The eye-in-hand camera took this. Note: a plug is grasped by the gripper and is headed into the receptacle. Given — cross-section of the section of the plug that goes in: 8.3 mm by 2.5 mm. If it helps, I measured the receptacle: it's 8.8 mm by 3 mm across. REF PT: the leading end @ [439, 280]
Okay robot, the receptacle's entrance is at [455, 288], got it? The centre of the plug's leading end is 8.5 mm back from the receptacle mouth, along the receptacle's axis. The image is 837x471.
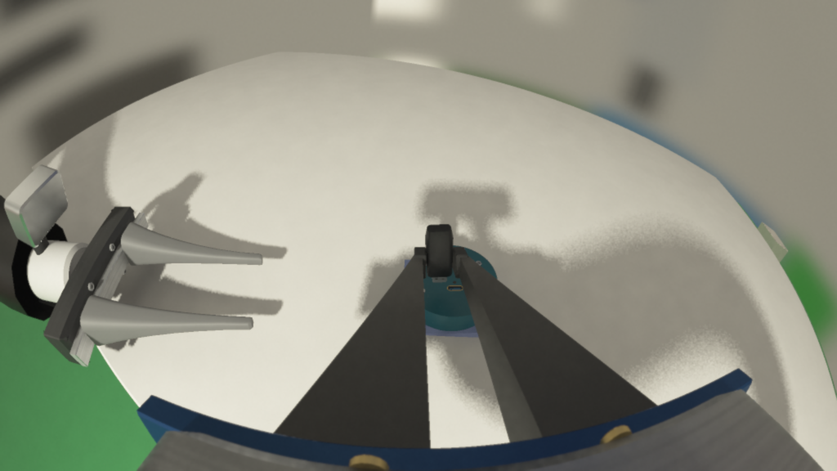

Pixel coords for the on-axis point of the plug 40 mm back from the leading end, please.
[439, 228]

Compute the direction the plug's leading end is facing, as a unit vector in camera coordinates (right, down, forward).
[0.06, 0.73, 0.68]

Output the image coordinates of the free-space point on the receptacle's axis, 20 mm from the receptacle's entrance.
[458, 265]

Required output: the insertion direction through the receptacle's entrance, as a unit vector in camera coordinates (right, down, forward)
[0.00, 0.75, 0.67]

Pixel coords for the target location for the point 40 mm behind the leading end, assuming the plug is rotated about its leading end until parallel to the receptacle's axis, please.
[443, 226]

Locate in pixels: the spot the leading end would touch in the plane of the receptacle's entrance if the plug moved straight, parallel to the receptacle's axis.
[438, 290]

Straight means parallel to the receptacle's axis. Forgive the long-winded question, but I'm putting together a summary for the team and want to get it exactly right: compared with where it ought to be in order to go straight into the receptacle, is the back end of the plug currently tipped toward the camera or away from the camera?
Toward

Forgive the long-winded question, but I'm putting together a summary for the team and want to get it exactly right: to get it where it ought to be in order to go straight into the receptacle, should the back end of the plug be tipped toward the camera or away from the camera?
Away

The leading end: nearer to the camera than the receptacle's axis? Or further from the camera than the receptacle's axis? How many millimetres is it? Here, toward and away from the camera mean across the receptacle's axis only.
nearer, 2.9 mm

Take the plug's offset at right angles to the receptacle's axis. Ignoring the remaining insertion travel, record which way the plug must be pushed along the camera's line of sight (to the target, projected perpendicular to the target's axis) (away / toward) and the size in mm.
Away, 2.9 mm

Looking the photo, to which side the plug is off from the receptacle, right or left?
Left

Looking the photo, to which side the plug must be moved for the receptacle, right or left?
Right

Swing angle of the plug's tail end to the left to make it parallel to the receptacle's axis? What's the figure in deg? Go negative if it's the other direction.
-3

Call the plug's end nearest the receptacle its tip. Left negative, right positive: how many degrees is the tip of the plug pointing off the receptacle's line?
3°

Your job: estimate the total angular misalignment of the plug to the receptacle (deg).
4 degrees
